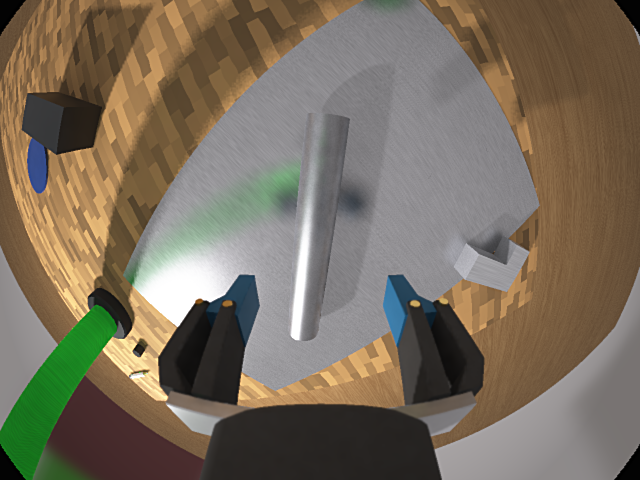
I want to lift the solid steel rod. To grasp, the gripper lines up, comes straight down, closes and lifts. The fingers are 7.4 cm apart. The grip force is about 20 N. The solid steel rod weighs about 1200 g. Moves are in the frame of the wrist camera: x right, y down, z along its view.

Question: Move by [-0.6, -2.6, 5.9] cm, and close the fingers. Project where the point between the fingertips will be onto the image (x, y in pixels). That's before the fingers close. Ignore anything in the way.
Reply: [312, 245]

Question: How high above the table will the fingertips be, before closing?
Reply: 2.0 cm

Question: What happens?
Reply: It slips out of the fingers as they lift.
